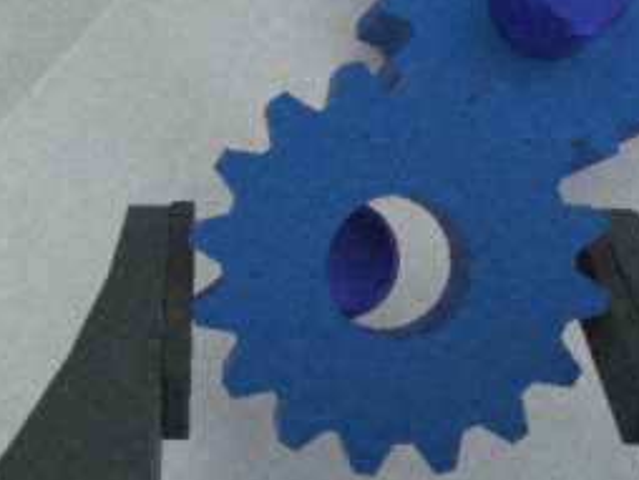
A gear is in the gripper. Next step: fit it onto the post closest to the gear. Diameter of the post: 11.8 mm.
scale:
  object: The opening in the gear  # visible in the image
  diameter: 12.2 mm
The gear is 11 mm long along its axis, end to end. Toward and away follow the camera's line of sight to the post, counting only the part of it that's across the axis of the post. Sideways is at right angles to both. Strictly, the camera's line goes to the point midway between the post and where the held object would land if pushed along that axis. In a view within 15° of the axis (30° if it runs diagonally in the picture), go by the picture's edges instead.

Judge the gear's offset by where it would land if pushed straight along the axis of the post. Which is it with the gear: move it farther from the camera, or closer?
Move it closer to the camera, 2.3 mm.
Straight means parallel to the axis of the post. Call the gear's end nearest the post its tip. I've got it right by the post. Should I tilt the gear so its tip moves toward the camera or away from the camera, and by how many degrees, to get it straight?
Tip toward the camera, 12°
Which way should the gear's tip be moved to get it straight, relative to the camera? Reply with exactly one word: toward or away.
toward
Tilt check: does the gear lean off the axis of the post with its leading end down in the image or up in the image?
up
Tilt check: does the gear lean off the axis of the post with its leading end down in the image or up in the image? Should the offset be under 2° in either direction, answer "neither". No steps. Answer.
up
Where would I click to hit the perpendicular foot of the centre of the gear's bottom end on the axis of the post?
(351, 251)
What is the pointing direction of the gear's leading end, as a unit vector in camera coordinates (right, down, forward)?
[0.00, -0.04, 1.00]
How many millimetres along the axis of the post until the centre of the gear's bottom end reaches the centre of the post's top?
4.0 mm
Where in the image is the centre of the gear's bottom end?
(383, 261)
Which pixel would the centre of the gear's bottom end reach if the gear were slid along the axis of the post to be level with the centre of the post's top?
(371, 266)
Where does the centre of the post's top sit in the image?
(341, 256)
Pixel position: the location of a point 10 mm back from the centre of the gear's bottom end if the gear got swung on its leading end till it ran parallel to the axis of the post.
(414, 248)
